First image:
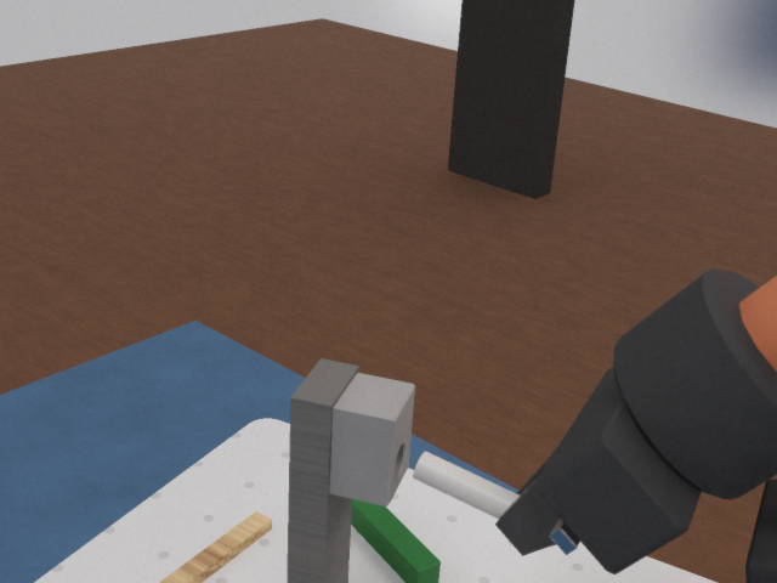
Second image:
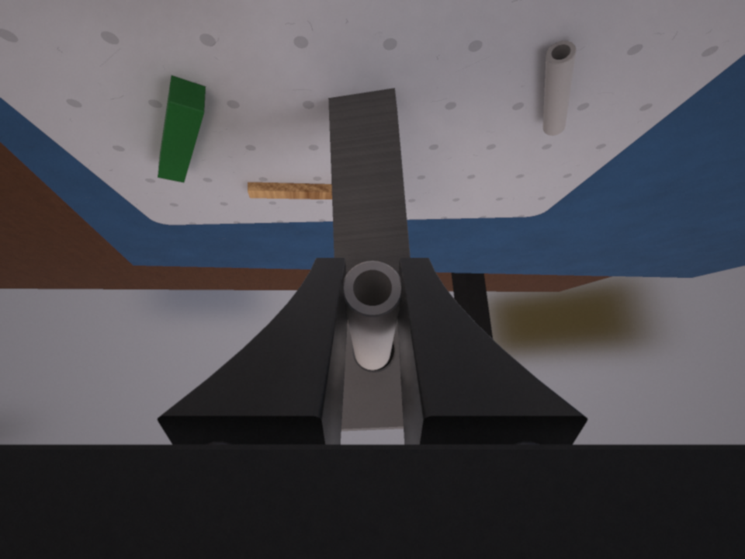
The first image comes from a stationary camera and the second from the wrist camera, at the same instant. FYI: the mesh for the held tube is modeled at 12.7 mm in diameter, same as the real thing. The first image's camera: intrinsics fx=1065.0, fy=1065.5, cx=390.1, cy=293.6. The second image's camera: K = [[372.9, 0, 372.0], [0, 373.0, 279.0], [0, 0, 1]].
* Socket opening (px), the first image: (399, 462)
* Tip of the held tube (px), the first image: (419, 464)
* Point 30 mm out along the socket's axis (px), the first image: (467, 477)
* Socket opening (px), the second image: (374, 349)
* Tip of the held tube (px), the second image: (372, 351)
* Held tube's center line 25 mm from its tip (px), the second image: (372, 333)
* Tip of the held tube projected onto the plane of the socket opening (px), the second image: (375, 352)
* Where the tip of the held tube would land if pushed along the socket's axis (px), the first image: (399, 460)
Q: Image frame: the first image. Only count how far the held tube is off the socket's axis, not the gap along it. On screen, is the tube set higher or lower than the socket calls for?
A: higher
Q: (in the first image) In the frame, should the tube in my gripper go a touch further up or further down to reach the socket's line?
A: down
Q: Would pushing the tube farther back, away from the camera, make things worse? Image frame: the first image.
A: No
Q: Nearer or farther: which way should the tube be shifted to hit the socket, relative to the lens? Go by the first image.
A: Farther
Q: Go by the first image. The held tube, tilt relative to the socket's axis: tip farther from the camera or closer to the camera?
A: Farther
